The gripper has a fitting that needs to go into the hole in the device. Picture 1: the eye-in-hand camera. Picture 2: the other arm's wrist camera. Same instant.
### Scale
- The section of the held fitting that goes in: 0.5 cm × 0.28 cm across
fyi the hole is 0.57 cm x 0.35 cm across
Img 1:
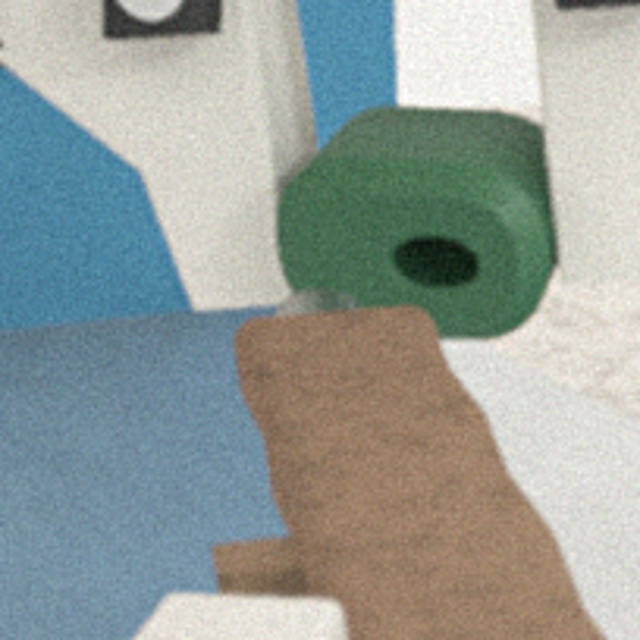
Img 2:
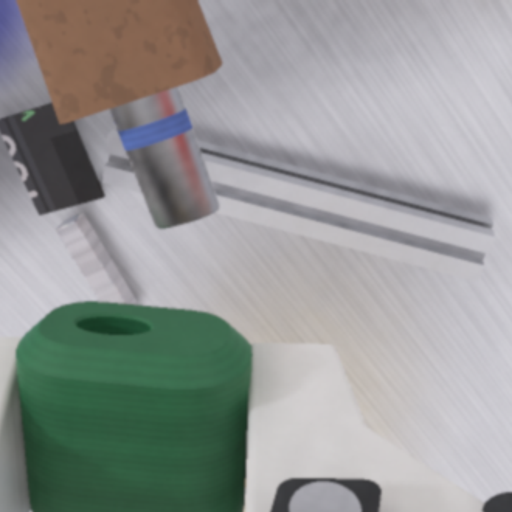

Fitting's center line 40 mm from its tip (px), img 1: (440, 595)
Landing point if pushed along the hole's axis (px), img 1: (349, 266)
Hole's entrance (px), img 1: (434, 263)
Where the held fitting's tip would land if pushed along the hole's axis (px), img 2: (186, 328)
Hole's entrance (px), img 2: (113, 323)

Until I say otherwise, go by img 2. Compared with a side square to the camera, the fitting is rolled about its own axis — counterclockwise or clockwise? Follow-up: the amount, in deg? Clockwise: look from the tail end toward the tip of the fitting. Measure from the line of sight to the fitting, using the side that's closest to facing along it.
Clockwise, 16°
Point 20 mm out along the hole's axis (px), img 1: (367, 374)

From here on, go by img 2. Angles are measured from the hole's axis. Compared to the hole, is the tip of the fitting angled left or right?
Right.

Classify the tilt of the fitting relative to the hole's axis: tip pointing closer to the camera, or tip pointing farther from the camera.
Closer

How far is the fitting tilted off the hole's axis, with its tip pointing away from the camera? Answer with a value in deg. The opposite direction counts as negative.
-4

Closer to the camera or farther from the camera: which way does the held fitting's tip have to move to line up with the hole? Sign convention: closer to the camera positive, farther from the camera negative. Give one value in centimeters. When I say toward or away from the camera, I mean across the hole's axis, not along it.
-0.1

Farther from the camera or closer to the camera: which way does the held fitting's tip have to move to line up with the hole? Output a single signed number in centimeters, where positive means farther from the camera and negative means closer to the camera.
+0.1
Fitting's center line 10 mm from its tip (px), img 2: (135, 77)
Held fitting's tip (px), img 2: (188, 218)
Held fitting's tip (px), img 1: (317, 310)
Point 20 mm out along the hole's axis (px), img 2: (104, 42)

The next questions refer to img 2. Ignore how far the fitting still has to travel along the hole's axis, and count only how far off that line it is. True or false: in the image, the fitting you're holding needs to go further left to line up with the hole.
True

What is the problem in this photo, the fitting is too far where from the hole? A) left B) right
B
